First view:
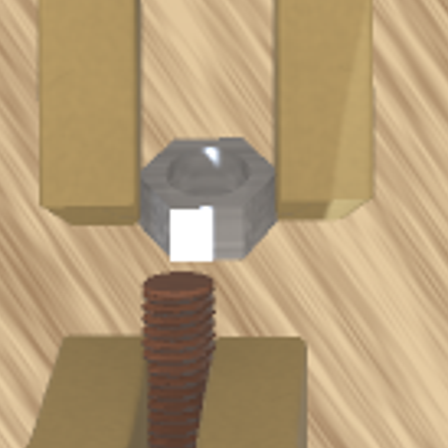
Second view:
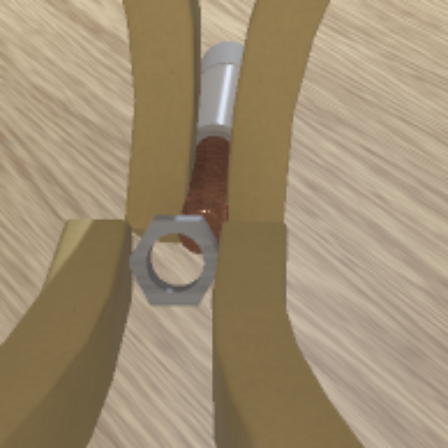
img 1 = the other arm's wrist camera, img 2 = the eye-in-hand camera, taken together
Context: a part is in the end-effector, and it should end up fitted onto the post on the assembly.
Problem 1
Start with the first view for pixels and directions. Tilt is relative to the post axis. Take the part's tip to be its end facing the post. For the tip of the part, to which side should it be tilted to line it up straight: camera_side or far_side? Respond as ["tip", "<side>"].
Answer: ["tip", "camera_side"]
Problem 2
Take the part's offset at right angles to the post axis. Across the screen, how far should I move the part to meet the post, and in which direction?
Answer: 2.4 mm to the left
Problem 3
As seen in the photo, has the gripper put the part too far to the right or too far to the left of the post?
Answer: It has put it too far to the right.
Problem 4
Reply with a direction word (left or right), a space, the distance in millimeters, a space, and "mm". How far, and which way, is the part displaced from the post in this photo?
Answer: right 2.4 mm
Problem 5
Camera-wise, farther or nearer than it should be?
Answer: Farther
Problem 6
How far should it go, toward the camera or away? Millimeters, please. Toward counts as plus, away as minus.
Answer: +0.9 mm
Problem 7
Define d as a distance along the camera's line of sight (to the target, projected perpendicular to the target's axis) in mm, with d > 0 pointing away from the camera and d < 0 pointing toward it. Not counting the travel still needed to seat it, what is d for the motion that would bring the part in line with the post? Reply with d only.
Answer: -0.9
